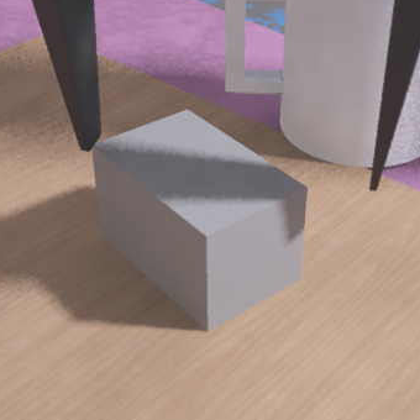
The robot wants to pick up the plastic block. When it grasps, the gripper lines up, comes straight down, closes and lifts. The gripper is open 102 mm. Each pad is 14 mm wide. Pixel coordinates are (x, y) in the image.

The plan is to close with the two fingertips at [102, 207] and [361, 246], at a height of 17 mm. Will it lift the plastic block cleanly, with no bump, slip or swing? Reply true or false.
false
